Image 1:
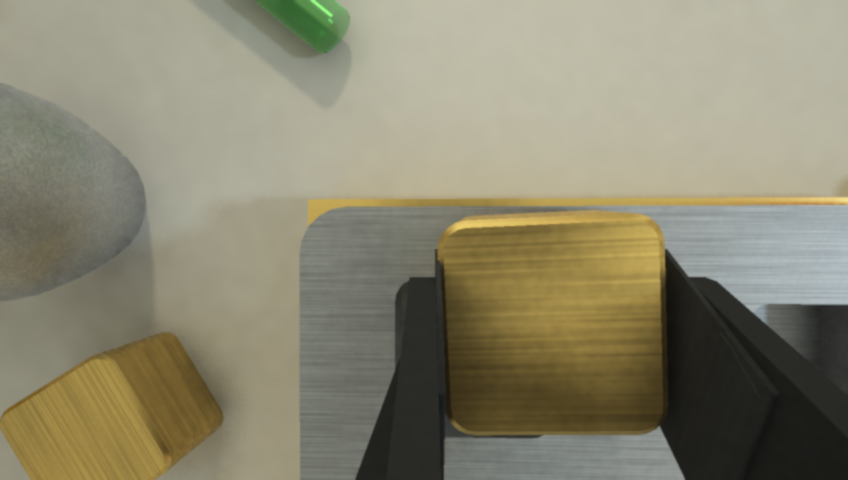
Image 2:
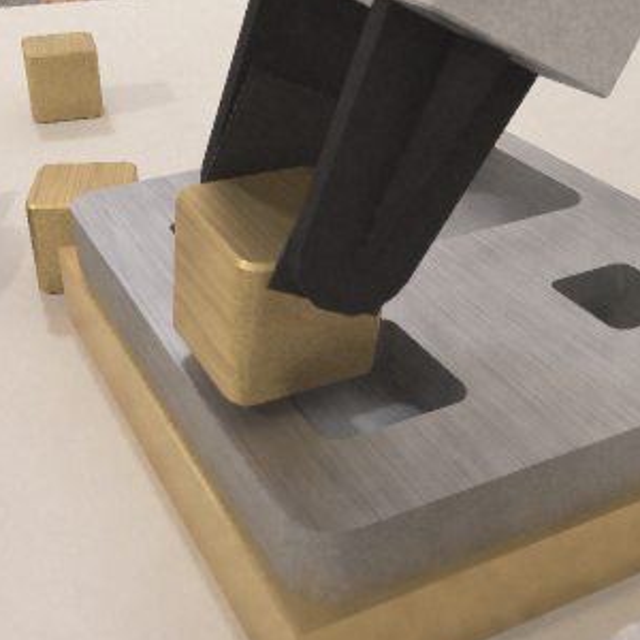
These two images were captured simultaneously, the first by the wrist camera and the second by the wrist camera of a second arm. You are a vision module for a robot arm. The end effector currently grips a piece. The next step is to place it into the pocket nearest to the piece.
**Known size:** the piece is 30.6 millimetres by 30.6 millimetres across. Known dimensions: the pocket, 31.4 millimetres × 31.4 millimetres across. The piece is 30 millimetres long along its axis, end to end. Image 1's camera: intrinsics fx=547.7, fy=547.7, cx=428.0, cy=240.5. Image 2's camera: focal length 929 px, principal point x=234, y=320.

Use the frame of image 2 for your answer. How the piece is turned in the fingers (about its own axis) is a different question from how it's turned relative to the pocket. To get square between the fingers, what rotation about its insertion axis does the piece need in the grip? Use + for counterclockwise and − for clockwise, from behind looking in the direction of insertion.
-3°
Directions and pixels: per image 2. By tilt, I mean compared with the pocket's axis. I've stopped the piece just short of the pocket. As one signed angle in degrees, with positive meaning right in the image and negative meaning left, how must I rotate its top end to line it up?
-5°
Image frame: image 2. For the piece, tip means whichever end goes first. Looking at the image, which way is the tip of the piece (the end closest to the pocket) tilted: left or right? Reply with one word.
left
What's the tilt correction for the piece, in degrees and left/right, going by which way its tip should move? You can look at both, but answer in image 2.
5° right
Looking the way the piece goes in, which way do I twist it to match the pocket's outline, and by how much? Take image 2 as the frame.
Clockwise, 3°
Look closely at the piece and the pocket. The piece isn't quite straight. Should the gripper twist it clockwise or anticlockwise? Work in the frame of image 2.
clockwise
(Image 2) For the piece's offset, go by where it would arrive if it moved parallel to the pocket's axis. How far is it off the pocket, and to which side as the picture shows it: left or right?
17.1 mm to the left
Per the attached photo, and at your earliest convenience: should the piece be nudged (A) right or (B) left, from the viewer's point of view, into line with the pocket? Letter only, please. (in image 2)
A
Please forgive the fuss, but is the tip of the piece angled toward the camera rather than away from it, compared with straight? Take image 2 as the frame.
No
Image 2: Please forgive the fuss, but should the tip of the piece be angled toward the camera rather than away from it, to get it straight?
Yes
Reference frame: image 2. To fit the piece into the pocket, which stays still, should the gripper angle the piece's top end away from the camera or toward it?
Angle the top end 2 degrees away from the camera.
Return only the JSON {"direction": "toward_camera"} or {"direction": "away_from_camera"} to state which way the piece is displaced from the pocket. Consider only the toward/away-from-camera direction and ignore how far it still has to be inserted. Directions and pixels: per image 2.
{"direction": "away_from_camera"}
